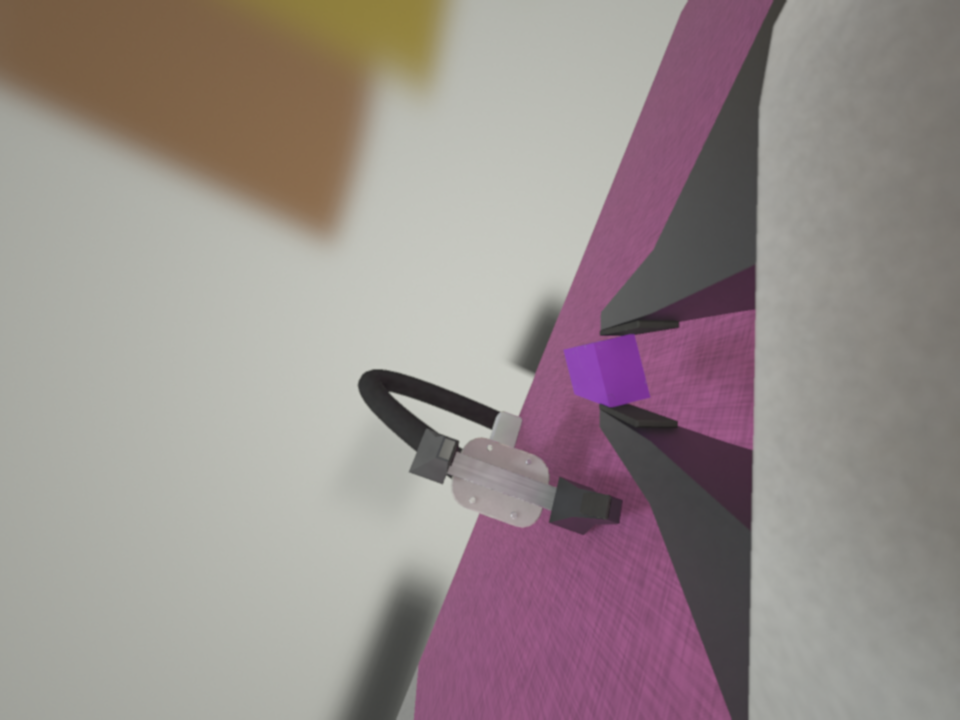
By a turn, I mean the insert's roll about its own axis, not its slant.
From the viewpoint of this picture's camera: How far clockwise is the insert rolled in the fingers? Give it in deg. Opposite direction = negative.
-14
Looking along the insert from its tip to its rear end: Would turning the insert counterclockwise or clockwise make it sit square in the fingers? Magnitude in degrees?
Counterclockwise, 14°
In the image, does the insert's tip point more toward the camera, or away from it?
Away
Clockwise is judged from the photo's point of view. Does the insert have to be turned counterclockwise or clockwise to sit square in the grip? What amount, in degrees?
Clockwise, 14°
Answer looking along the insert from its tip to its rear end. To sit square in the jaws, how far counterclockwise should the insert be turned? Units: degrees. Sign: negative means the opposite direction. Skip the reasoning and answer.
14
